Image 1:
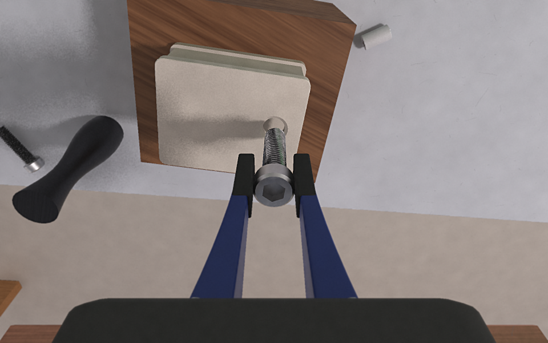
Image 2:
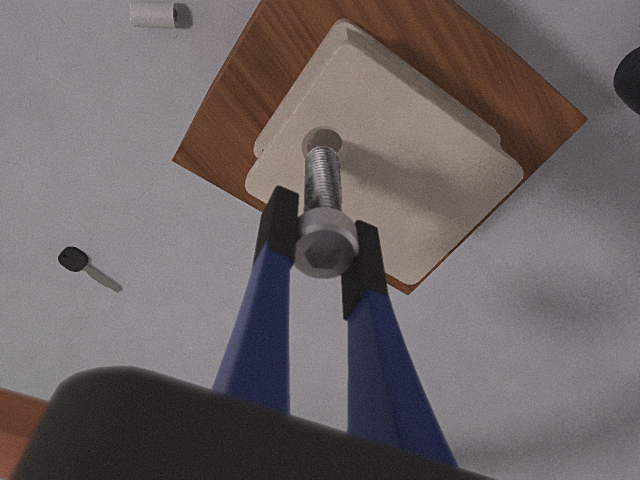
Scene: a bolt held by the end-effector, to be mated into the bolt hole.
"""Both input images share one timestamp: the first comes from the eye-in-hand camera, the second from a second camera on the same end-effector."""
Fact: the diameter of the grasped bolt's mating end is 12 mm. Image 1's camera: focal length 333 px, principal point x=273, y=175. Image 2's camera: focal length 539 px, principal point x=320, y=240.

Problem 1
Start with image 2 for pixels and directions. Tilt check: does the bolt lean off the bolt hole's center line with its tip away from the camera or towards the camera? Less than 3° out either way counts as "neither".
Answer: neither

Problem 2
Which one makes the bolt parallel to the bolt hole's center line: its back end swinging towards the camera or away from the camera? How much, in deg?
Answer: towards, 1.3°

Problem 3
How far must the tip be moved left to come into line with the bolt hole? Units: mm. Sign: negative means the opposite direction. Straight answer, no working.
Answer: -0.9

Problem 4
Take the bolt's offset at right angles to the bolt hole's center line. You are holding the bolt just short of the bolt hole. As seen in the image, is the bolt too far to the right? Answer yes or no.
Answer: No

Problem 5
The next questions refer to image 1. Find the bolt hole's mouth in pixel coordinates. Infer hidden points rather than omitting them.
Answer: x=273, y=129

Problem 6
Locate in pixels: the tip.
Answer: x=275, y=136

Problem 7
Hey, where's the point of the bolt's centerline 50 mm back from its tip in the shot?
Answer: x=273, y=186

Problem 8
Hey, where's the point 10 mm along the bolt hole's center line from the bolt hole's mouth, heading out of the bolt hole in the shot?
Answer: x=273, y=137

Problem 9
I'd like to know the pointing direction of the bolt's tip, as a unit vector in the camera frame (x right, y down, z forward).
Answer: [0.01, -0.54, 0.84]

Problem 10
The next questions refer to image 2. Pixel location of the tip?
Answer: x=322, y=160

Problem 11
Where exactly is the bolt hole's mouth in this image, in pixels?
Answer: x=324, y=147

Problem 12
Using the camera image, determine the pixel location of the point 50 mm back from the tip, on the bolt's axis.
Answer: x=323, y=246

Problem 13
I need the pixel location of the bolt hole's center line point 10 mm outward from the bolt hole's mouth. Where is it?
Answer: x=325, y=160

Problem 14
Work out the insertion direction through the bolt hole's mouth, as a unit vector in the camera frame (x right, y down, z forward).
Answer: [0.00, -0.56, 0.83]

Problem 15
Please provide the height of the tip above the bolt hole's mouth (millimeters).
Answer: 10.5 mm

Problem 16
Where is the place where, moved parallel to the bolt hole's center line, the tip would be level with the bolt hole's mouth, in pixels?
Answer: x=322, y=147

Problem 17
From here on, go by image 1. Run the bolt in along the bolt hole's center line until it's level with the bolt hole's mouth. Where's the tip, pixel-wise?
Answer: x=275, y=128
